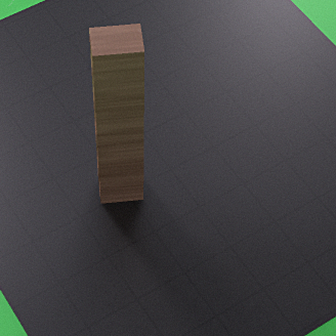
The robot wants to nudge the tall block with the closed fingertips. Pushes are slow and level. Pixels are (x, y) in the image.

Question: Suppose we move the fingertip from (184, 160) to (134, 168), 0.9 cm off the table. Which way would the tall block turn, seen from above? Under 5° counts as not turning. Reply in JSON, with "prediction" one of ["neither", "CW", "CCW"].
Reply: {"prediction": "CCW"}
